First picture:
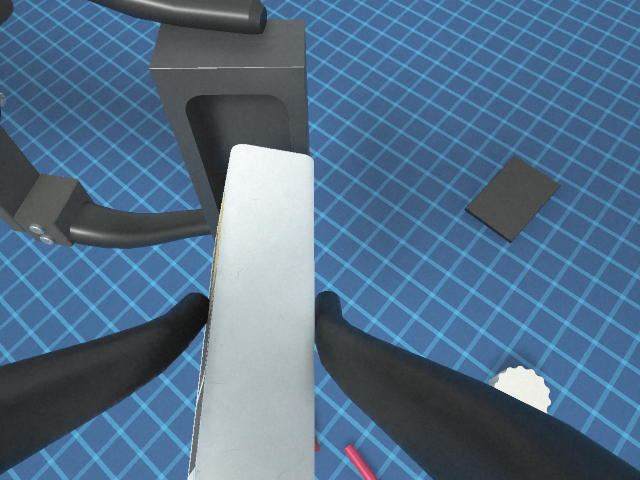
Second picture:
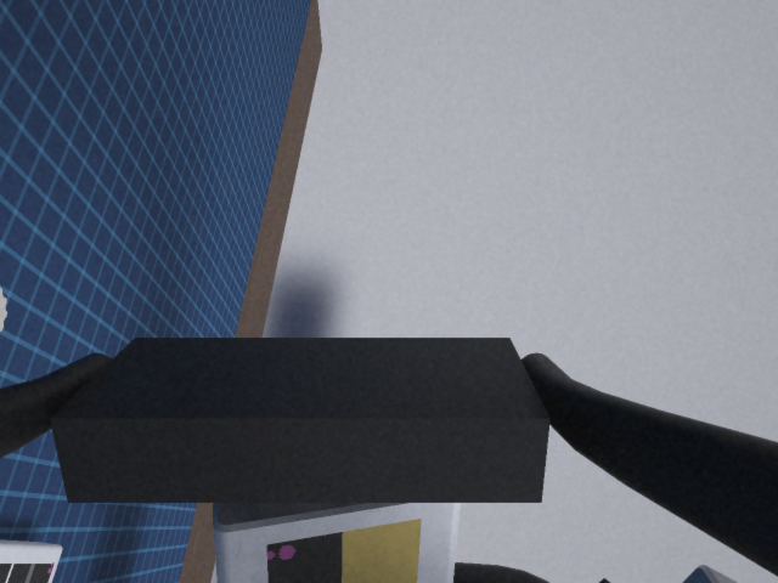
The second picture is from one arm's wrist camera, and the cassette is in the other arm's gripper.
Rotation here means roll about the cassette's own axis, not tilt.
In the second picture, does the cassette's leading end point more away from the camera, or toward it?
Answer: toward
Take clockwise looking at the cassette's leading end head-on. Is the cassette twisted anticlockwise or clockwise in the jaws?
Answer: anticlockwise
